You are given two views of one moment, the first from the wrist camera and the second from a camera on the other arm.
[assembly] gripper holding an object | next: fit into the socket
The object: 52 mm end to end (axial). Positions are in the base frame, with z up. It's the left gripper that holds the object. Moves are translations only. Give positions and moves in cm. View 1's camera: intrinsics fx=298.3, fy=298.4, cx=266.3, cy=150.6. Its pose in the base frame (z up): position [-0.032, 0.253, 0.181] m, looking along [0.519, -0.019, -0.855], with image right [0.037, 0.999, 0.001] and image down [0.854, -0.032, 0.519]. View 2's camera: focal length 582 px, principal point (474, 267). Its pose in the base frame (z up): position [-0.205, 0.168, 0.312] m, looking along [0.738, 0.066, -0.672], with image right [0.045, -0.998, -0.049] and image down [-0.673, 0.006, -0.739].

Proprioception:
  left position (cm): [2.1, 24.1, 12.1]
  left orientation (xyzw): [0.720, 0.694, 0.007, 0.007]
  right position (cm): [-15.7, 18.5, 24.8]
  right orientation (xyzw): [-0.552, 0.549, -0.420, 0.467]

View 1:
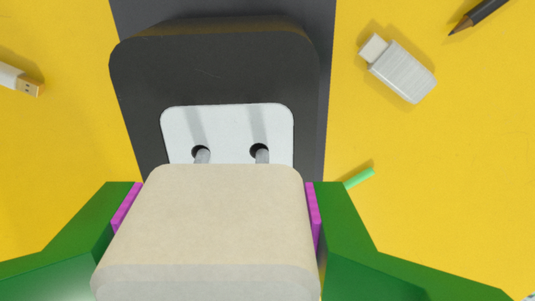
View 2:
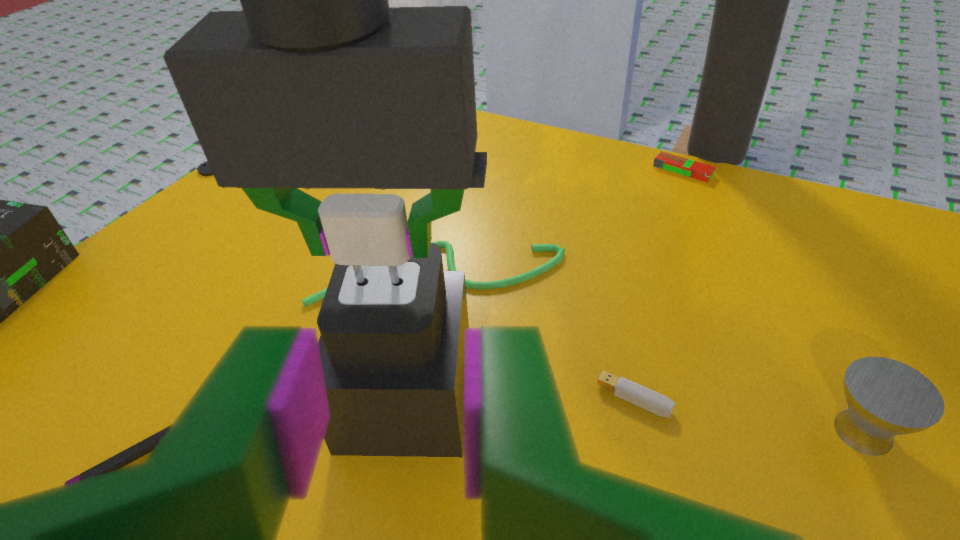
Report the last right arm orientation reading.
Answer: [-0.552, 0.549, -0.420, 0.467]
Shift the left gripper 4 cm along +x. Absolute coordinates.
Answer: [6.1, 24.1, 12.1]
